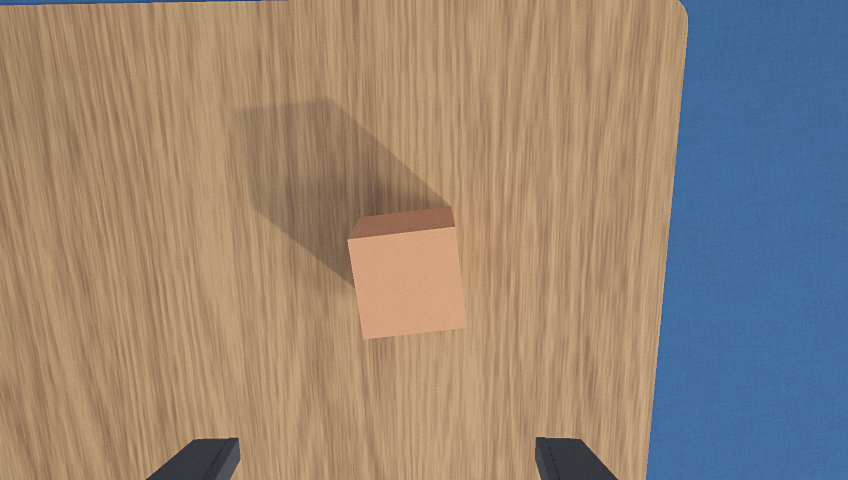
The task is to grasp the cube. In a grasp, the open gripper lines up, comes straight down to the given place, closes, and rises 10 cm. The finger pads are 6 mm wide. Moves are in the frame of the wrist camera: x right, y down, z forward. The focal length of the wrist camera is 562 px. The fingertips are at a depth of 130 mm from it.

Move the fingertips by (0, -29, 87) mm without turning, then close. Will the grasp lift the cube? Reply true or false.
false
